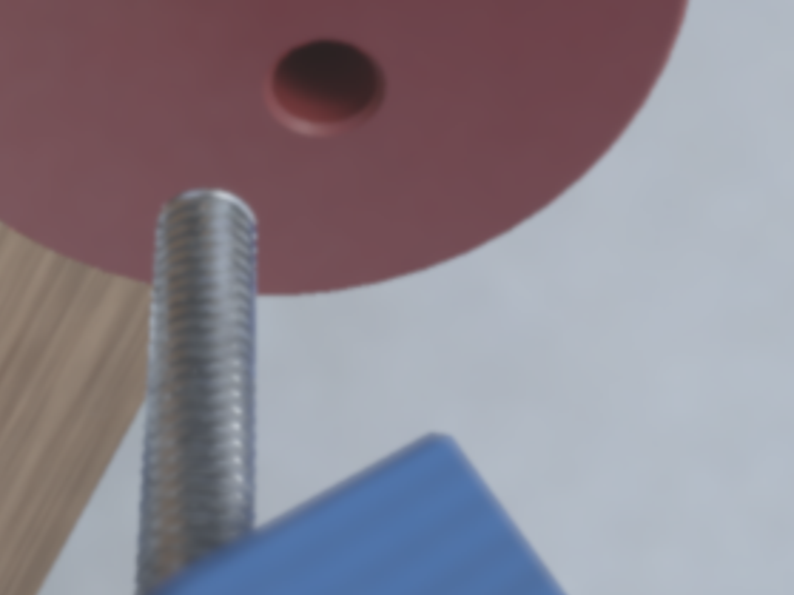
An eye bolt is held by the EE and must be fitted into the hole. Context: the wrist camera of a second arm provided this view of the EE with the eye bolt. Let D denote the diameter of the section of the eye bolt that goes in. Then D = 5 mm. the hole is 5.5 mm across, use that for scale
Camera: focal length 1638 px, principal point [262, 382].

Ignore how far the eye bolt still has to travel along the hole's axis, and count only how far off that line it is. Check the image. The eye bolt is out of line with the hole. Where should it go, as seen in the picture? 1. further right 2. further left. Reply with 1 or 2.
1
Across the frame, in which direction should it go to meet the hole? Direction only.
right
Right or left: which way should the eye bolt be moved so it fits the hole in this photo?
right
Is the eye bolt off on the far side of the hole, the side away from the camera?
Yes
